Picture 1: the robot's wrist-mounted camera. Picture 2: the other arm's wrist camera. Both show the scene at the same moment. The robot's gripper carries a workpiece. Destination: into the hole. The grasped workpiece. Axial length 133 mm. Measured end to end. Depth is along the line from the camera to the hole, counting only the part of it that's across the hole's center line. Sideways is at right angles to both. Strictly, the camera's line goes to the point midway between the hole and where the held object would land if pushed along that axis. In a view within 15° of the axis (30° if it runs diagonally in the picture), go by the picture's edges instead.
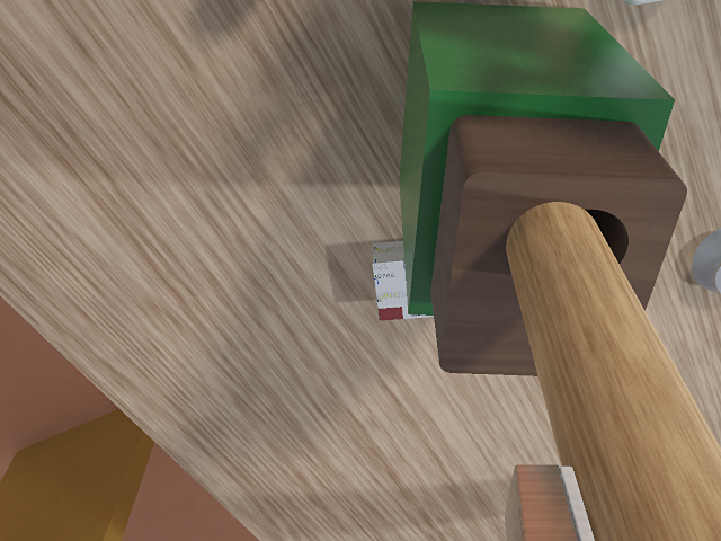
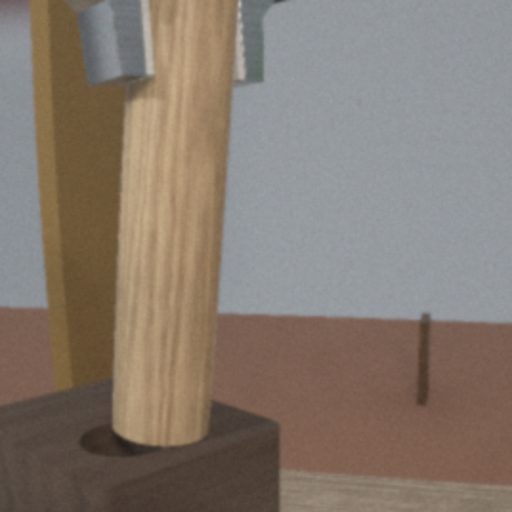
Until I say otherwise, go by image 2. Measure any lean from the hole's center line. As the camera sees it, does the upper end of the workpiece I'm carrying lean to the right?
Yes
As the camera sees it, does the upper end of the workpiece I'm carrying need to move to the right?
No
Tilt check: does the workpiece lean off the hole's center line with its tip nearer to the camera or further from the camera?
further
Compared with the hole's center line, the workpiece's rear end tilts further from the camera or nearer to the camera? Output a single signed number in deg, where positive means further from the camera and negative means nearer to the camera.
-3
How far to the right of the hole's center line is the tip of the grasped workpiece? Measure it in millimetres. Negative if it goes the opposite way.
+10.4
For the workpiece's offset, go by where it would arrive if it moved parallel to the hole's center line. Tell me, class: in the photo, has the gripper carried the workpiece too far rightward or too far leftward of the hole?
It has carried it too far rightward.
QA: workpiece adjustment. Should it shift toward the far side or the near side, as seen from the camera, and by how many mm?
Near side, 3.7 mm
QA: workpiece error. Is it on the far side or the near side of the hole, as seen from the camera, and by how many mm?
Far side, 3.7 mm
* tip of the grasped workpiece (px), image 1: [552, 244]
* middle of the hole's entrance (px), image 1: [581, 248]
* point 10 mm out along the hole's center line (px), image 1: [589, 265]
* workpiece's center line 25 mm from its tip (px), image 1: [567, 282]
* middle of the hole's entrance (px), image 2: [128, 437]
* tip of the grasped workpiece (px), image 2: [160, 425]
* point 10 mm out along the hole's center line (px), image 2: [125, 407]
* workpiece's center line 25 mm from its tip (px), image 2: [164, 350]
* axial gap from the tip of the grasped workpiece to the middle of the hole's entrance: 1.9 mm
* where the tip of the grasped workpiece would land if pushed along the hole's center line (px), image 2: [161, 431]
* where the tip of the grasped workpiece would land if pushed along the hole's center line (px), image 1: [551, 240]
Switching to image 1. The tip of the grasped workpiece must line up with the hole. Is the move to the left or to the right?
right
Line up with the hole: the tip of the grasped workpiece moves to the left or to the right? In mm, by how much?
7.9 mm right
